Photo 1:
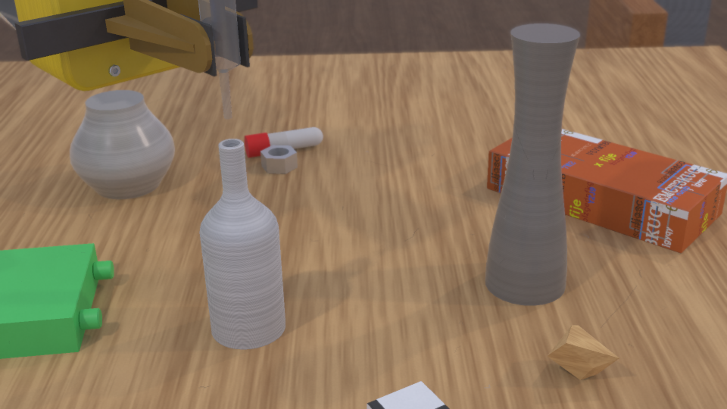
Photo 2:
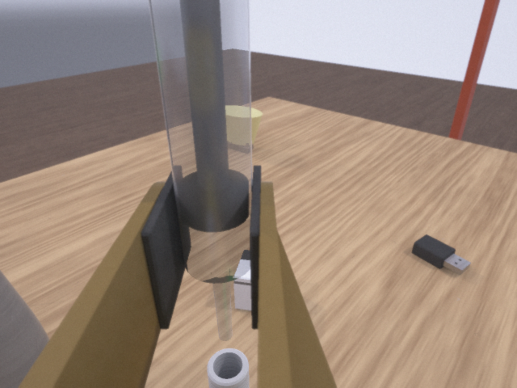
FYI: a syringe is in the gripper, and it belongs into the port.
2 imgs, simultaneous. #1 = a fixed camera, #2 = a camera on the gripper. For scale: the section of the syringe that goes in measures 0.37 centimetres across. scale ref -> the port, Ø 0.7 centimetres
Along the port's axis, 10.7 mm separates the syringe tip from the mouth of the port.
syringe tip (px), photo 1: [228, 117]
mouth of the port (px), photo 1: [231, 143]
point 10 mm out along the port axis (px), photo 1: [228, 119]
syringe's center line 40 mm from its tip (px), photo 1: [218, 16]
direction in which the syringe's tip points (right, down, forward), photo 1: [0.02, 0.89, 0.46]
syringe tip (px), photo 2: [225, 335]
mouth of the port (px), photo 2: [227, 365]
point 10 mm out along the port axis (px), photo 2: [225, 336]
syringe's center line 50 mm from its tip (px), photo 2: [208, 118]
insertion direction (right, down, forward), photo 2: [0.00, 0.87, 0.49]
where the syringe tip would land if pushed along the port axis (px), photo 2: [227, 366]
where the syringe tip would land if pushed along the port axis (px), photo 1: [230, 143]
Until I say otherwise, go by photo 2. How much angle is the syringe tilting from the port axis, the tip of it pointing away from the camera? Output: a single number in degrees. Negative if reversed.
0
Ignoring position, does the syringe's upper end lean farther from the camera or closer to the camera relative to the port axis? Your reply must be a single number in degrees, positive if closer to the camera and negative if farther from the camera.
0
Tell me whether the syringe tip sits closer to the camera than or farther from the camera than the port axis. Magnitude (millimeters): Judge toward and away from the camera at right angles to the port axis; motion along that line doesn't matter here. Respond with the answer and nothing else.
0 mm
